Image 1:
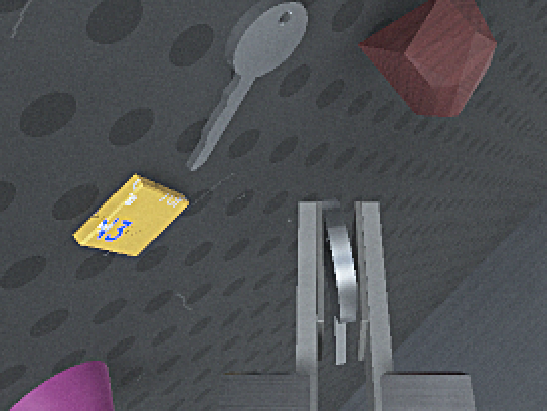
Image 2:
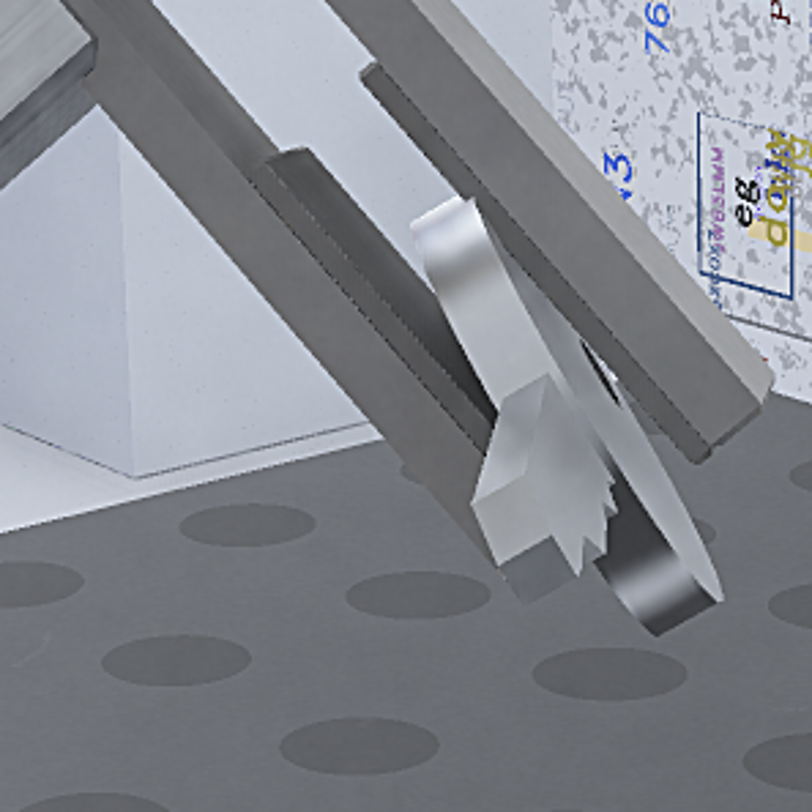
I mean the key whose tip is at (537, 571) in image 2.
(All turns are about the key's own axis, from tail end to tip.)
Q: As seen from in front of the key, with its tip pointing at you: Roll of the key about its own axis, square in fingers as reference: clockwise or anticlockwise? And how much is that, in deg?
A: clockwise, 10°

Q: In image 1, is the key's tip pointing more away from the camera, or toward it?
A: away

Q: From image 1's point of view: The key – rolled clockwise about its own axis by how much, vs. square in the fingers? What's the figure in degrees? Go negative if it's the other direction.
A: -10
